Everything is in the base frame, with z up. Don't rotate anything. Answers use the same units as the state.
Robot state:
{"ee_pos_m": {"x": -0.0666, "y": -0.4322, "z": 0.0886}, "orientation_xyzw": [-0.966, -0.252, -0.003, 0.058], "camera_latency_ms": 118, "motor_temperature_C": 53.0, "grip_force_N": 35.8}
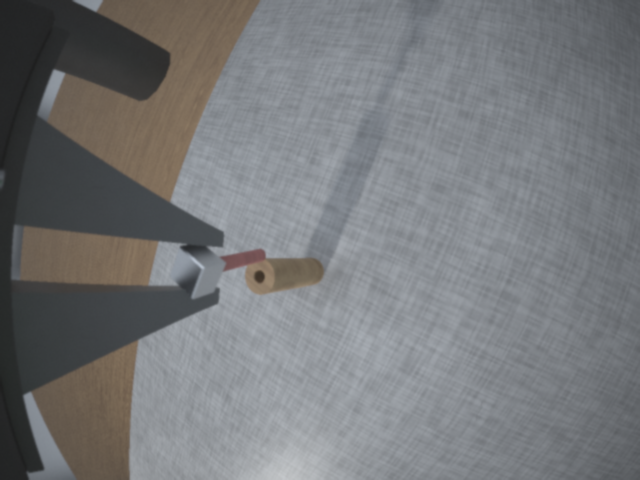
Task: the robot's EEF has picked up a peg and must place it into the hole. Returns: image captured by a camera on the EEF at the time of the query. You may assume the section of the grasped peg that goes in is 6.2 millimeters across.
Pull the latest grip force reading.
35.8 N

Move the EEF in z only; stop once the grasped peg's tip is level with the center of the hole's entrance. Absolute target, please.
{"x": -0.0666, "y": -0.4322, "z": 0.0867}
